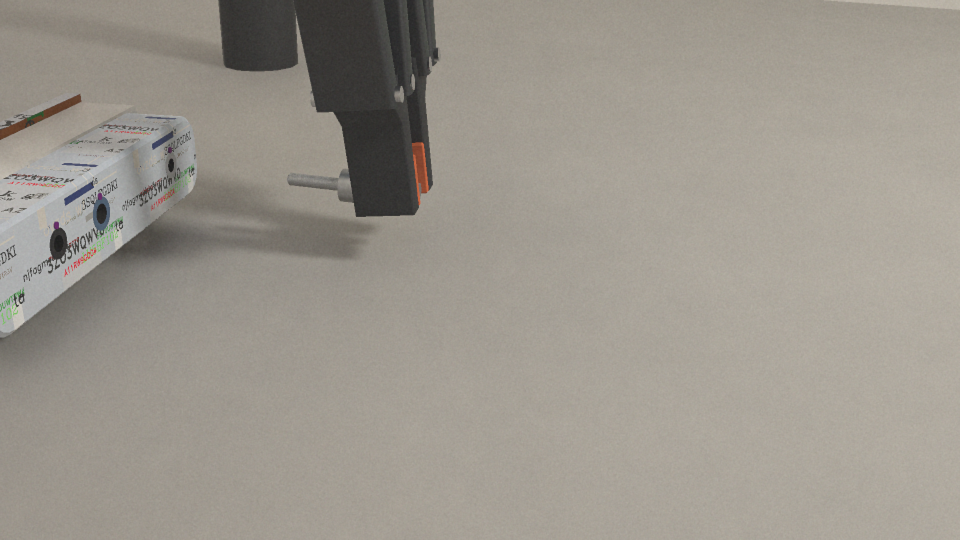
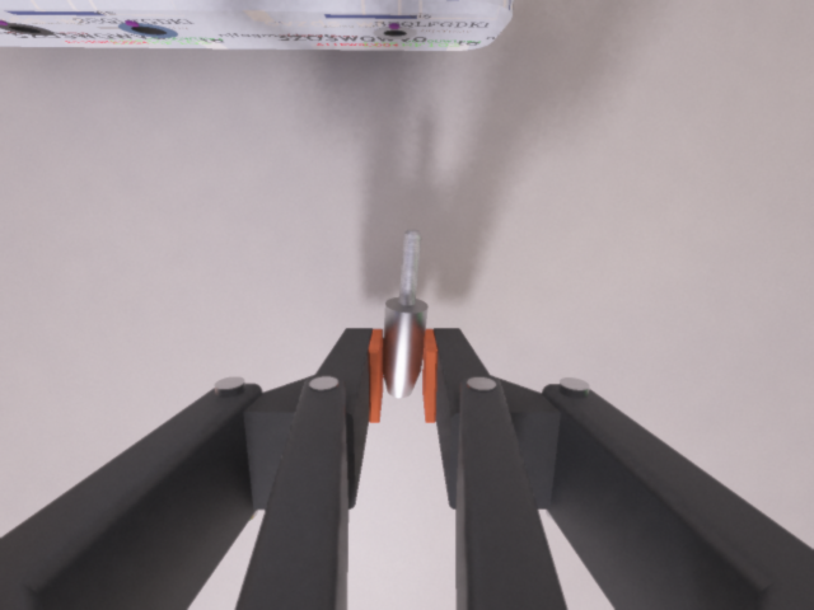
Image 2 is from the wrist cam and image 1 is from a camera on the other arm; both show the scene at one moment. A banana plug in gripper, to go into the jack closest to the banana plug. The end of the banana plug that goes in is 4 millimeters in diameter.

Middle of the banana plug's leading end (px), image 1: (288, 178)
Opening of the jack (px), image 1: (171, 165)
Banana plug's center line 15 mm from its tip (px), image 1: (333, 183)
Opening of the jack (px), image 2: (395, 33)
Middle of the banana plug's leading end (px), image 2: (413, 230)
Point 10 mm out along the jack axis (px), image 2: (395, 93)
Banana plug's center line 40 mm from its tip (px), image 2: (400, 382)
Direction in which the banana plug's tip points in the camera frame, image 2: [0.08, -0.93, -0.36]
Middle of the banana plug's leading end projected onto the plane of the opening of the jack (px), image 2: (415, 38)
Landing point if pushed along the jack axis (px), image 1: (177, 171)

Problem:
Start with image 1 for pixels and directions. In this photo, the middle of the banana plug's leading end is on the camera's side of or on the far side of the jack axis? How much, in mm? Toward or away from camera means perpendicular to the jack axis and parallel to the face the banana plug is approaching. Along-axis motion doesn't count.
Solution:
Far side, 5 mm

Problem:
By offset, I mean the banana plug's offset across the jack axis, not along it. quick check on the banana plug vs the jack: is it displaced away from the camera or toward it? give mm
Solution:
away from the camera, 5 mm

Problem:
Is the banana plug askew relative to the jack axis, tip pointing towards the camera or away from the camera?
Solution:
Away

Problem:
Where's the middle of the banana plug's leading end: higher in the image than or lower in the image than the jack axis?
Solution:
Lower

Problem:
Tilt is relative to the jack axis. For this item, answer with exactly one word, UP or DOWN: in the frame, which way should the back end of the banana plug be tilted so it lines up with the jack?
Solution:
UP

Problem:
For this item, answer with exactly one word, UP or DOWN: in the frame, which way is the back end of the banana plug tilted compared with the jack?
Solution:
DOWN

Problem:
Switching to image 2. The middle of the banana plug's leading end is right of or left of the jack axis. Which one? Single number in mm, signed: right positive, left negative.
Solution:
+4

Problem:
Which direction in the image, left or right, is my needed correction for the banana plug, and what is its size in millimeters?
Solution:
Left, 4 mm
